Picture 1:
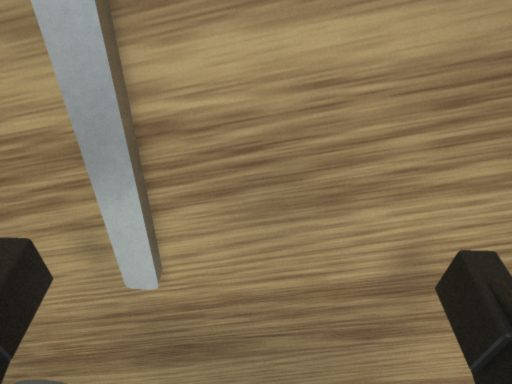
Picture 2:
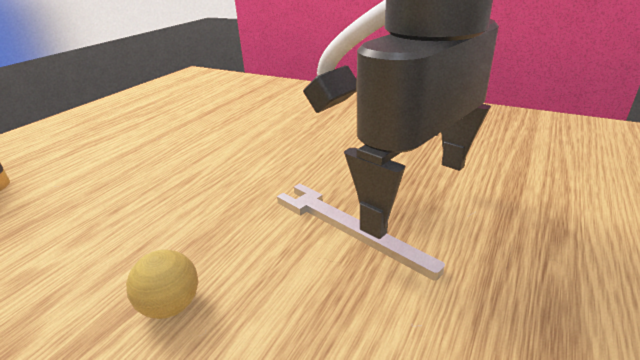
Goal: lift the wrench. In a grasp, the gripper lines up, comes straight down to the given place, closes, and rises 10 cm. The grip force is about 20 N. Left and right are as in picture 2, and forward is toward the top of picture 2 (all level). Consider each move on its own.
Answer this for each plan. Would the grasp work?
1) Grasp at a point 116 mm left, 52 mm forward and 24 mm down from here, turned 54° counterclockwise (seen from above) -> No
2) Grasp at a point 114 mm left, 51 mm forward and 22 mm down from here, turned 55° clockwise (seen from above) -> No
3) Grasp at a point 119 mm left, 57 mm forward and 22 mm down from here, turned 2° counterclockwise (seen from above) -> No
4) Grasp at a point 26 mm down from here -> Yes
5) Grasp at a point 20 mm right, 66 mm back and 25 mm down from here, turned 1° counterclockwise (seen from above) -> No
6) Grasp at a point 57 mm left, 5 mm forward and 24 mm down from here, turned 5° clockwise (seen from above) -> Yes
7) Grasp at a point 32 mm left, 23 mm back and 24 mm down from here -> Yes
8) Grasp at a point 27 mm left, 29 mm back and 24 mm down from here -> Yes
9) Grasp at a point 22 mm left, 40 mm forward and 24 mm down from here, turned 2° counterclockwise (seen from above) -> No
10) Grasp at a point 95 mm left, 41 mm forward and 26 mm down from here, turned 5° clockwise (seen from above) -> Yes
